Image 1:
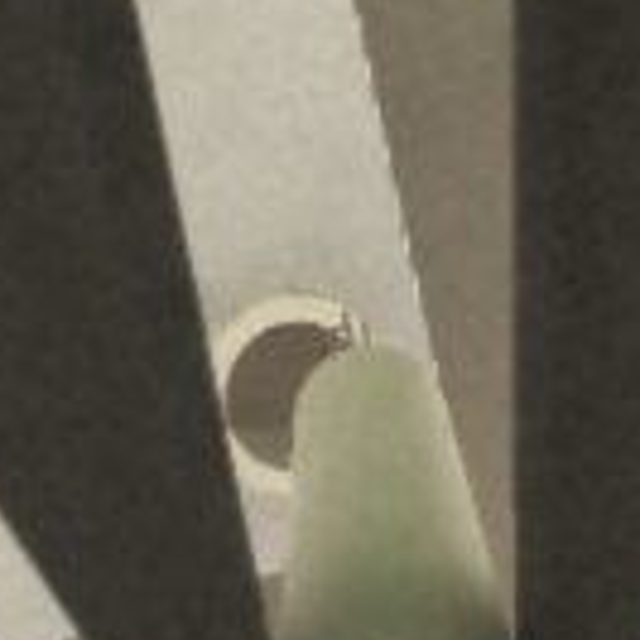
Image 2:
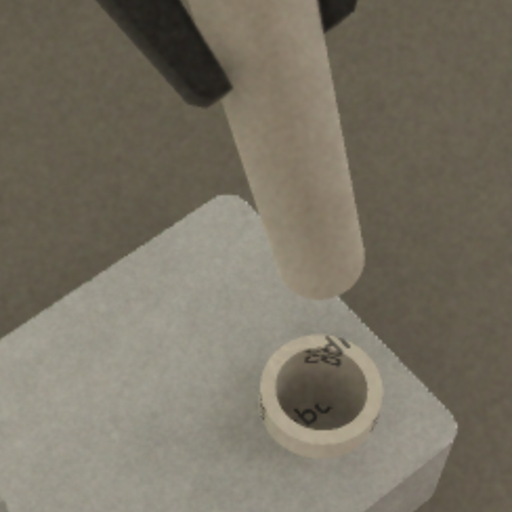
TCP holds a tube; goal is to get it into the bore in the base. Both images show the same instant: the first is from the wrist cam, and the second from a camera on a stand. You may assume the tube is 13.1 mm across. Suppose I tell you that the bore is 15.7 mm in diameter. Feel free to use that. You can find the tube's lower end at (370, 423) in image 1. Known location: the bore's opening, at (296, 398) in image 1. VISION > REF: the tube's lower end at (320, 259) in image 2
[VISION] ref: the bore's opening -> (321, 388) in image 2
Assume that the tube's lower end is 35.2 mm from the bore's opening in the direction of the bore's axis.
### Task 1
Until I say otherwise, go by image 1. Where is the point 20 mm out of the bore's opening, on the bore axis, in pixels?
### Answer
(339, 439)
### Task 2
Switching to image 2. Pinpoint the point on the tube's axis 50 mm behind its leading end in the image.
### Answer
(274, 82)
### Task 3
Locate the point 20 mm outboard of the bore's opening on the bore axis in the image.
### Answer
(331, 331)
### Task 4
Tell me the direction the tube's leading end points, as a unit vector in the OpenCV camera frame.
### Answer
[0.17, 0.35, 0.92]
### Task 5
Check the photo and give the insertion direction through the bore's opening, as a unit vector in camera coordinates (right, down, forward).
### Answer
[-0.02, 0.46, 0.89]
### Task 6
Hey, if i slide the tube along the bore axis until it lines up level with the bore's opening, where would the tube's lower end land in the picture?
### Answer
(305, 367)
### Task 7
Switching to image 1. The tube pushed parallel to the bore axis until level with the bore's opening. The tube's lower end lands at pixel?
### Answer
(288, 352)
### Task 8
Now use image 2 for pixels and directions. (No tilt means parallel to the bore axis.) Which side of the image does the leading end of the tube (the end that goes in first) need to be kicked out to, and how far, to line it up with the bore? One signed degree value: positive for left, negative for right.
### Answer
9°
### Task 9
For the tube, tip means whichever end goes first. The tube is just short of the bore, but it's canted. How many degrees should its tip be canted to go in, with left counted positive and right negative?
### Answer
+9°
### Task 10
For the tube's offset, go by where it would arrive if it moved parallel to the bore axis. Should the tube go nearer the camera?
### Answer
Yes
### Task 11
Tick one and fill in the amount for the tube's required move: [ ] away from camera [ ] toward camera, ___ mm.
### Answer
Toward camera, 3.4 mm
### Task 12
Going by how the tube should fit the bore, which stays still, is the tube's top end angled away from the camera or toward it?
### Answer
The top end is angled 9 degrees toward the camera.
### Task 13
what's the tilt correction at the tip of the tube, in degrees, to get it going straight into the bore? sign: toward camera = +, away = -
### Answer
+9°
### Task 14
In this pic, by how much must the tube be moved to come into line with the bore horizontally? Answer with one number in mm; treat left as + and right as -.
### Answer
-3.3 mm
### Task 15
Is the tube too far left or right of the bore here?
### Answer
left
